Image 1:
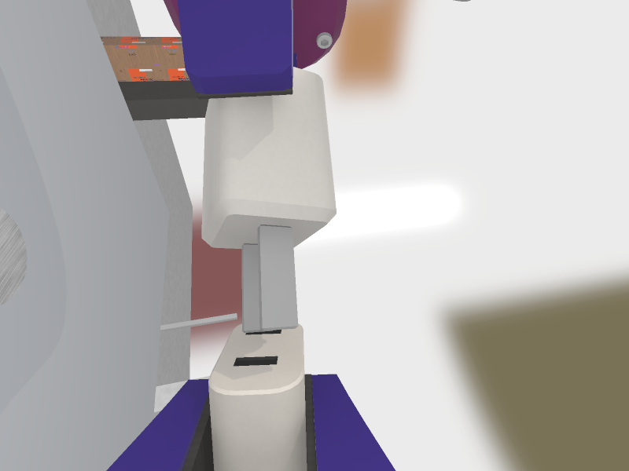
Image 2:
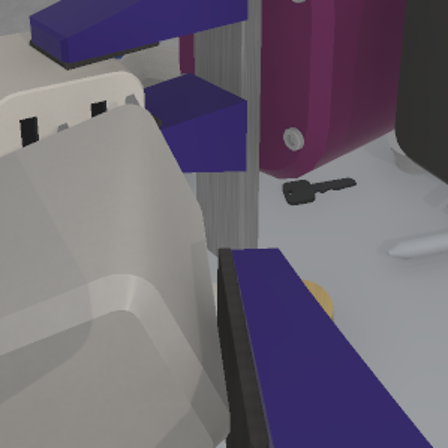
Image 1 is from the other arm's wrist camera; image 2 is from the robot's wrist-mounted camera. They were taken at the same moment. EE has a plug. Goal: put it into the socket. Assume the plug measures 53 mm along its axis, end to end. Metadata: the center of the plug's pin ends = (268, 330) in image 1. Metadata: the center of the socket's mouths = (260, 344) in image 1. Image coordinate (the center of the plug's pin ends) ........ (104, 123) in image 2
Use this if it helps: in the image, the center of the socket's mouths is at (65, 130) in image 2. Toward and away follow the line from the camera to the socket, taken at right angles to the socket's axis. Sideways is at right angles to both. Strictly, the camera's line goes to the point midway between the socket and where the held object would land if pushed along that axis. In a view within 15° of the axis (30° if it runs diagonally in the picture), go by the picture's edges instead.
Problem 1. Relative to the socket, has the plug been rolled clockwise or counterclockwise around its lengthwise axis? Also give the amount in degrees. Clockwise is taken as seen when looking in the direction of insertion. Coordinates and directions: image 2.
24 degrees counterclockwise
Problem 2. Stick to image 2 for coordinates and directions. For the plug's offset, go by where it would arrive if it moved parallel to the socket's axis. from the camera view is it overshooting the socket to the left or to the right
to the right
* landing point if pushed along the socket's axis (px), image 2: (93, 111)
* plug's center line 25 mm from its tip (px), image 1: (264, 205)
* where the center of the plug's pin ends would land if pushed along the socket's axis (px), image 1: (269, 357)
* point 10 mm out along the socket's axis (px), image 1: (258, 297)
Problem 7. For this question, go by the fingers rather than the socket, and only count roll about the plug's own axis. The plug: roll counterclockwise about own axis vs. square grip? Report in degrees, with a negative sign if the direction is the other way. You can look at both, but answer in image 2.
24
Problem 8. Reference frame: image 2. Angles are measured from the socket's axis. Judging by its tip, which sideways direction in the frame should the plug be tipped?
Left
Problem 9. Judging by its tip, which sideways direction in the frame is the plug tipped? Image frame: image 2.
Right
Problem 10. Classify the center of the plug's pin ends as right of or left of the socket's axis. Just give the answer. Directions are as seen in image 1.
right
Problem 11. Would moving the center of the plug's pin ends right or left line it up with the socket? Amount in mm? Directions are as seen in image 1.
2 mm left
